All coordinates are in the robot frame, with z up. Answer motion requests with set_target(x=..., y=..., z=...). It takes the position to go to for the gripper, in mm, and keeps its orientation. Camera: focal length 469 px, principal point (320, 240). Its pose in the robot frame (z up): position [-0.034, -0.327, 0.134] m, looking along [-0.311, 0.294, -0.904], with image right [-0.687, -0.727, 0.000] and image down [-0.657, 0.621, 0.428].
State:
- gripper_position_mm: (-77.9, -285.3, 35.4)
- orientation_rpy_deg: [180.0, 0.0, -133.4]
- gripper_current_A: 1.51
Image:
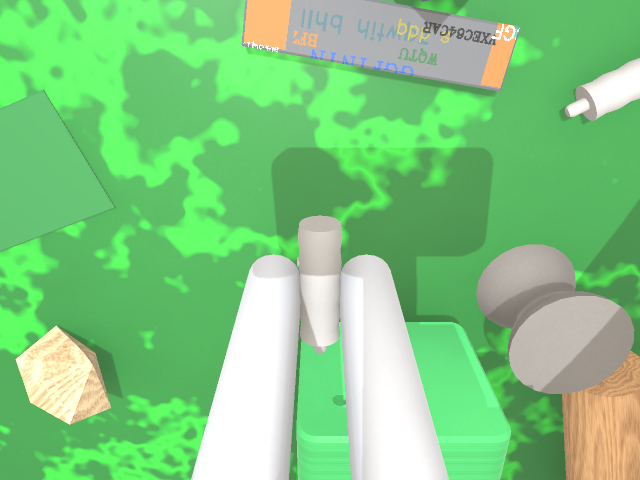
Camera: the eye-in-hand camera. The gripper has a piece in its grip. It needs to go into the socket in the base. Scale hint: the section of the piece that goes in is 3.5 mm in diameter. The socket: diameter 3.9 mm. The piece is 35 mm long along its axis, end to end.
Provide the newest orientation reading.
[180.0, 0.0, -133.4]

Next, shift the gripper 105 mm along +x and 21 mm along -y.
set_target(x=27.1, y=-306.3, z=35.4)
